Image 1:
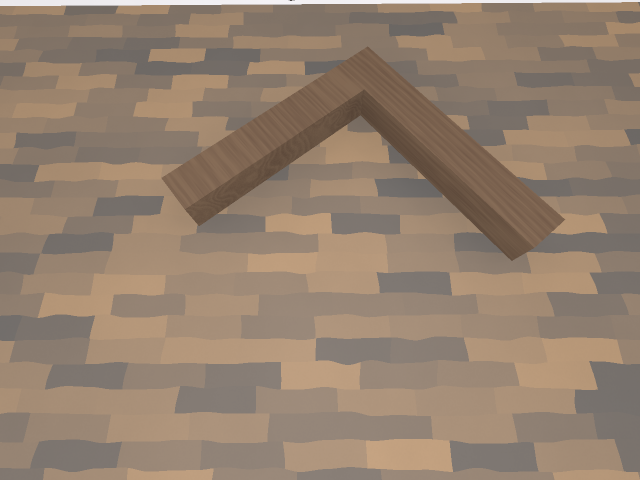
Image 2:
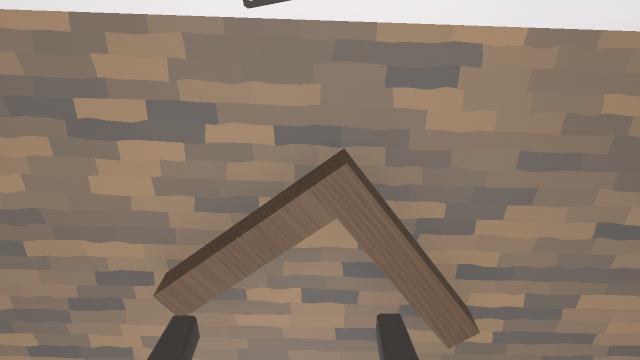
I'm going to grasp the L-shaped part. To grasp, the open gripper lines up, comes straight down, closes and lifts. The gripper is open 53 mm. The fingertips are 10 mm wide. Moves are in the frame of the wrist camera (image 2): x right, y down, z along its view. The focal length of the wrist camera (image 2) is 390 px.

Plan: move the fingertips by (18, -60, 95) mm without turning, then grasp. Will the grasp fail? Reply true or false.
true
